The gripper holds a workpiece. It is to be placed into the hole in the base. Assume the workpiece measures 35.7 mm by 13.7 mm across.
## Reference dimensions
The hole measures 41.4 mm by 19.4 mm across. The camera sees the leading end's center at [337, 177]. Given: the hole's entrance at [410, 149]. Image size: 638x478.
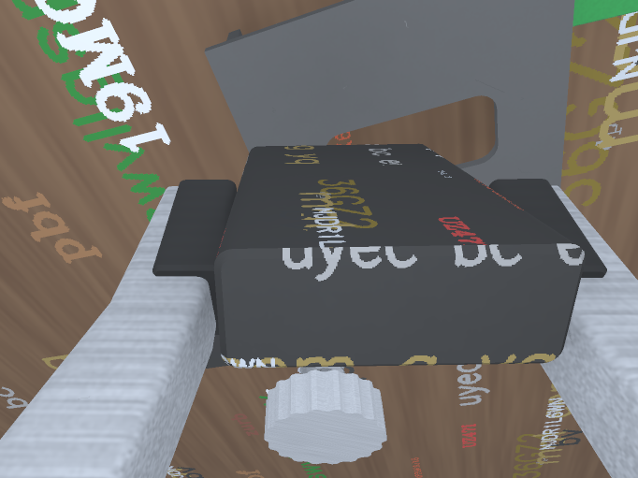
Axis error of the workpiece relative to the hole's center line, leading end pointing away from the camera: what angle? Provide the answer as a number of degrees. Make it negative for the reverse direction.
19
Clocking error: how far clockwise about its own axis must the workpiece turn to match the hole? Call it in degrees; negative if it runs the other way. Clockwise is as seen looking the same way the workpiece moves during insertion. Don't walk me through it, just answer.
-18
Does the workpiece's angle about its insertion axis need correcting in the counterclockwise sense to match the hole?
Yes.
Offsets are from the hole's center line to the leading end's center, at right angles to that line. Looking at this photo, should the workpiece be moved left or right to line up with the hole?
It should be moved right.
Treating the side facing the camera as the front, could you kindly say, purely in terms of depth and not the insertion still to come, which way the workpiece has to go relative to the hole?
Toward the back
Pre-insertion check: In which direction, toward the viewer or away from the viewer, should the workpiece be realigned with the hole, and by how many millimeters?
Away from the viewer, 14 mm
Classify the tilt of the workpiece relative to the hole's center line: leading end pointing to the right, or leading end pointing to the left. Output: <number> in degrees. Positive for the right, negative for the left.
-8
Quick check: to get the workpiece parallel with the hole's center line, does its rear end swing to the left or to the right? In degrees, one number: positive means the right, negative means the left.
-8
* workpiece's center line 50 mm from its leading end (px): [390, 298]
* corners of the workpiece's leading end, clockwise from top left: [252, 149], [424, 146], [418, 205], [254, 207]
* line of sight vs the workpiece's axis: 16°
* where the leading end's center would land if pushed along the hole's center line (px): [331, 121]
